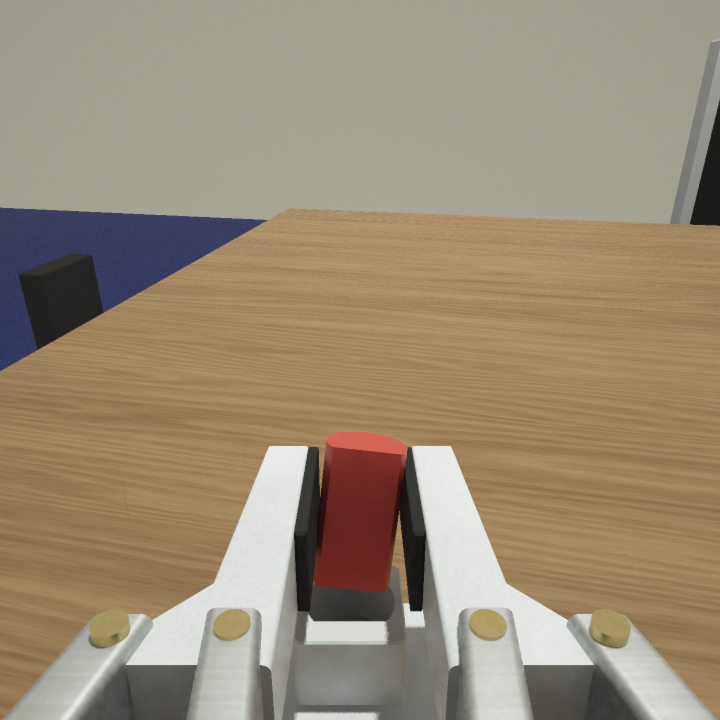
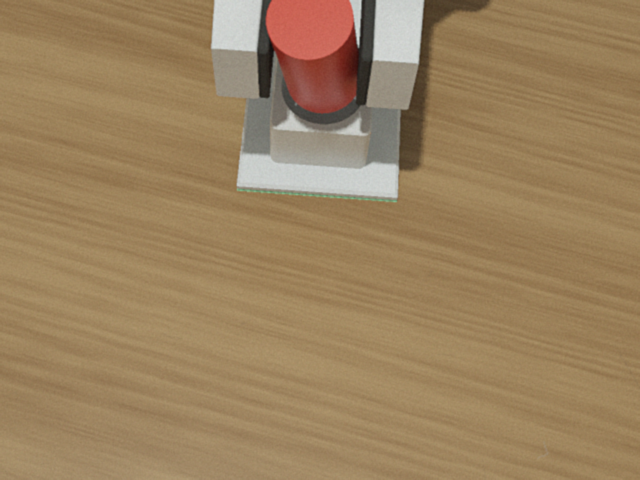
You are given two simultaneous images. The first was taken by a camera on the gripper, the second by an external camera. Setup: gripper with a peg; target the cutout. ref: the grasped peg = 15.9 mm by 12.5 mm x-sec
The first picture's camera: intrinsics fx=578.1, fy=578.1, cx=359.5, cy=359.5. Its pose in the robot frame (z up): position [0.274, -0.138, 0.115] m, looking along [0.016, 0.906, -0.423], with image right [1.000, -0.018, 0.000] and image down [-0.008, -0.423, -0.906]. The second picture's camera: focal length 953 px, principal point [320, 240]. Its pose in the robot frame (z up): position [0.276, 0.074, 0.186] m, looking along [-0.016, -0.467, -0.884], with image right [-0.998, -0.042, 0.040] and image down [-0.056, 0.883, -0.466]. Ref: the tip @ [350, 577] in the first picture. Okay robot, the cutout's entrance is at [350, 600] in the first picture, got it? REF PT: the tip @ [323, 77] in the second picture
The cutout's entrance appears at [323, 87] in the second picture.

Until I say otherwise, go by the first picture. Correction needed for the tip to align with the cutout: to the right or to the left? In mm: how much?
0.0 mm
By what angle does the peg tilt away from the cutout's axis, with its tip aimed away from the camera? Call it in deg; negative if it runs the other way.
-11.0
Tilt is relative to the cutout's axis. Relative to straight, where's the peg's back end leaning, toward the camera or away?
It's leaning away from the camera.
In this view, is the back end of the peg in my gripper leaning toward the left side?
No
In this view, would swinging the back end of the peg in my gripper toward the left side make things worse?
No
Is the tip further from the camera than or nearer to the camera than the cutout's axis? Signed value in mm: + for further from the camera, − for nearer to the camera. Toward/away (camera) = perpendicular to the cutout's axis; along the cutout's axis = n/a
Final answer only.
0.8
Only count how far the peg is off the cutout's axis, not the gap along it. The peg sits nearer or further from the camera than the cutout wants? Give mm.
Further, 0.8 mm.
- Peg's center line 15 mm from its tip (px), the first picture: [359, 507]
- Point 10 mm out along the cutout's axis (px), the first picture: [350, 560]
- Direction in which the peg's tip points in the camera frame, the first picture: [-0.12, 0.98, 0.16]
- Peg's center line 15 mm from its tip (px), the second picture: [317, 48]
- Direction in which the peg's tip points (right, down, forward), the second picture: [0.09, 0.21, 0.97]
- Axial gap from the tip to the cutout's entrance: 5.3 mm
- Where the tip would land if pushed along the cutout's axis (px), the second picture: [323, 90]
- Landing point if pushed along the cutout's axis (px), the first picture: [350, 597]
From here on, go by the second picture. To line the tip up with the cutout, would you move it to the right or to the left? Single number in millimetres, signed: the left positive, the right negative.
0.0
